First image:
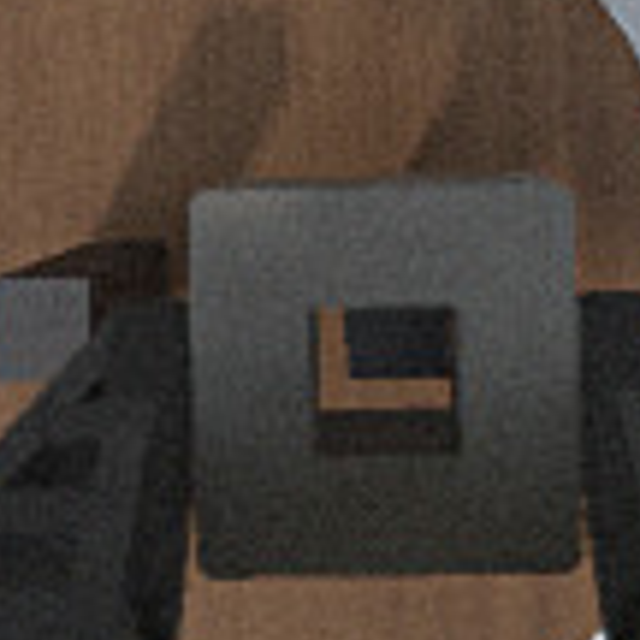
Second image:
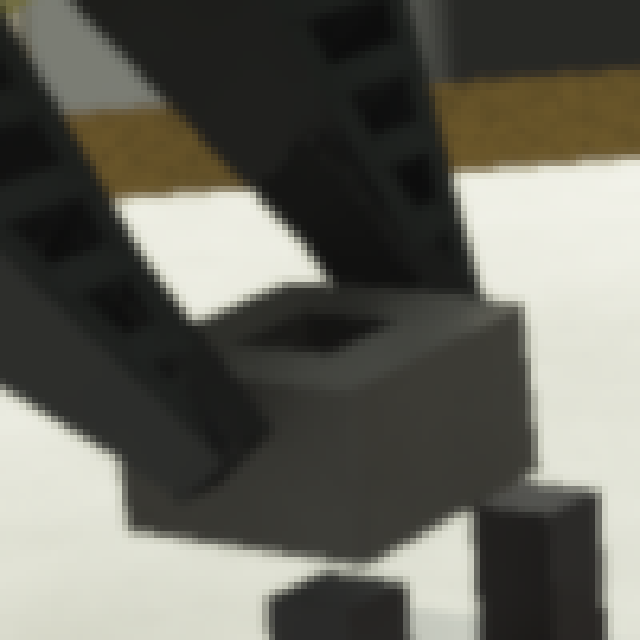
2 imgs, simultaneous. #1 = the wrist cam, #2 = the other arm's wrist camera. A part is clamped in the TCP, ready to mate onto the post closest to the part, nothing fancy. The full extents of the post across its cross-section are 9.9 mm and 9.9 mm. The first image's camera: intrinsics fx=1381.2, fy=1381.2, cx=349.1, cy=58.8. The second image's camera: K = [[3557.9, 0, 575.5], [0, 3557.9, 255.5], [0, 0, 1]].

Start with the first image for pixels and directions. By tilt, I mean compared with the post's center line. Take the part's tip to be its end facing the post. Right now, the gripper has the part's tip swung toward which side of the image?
Left
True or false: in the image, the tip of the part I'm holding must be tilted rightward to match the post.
True
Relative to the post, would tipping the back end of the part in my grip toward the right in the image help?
No
